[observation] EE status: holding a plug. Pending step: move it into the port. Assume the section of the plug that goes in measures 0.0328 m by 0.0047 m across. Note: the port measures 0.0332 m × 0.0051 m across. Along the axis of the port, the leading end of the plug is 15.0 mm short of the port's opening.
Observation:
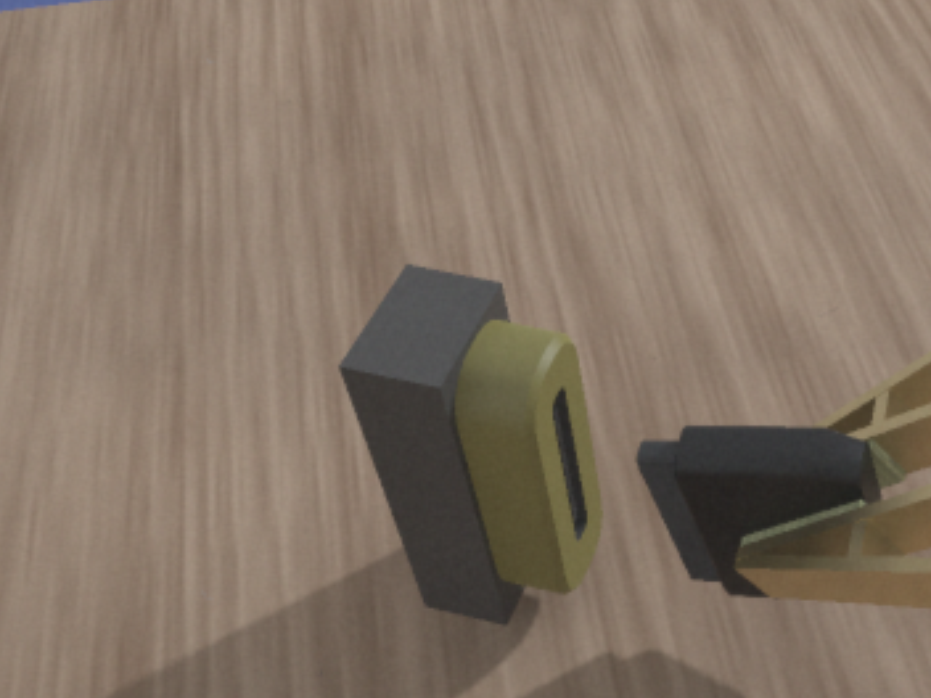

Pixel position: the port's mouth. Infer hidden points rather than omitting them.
(570,468)

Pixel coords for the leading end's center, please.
(668,514)

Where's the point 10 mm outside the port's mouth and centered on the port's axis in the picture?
(633,481)

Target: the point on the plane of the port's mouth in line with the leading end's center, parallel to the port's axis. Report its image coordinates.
(577,494)

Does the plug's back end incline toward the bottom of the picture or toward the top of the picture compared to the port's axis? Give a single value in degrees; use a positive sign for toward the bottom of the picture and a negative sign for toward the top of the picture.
-10

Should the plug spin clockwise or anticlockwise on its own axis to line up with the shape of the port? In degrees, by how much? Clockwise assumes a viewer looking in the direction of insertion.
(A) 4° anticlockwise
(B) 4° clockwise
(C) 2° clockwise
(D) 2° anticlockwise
B

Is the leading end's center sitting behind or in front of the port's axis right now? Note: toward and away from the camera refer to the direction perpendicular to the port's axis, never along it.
behind

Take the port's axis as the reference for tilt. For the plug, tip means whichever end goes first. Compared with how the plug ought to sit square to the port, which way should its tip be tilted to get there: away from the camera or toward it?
Toward it
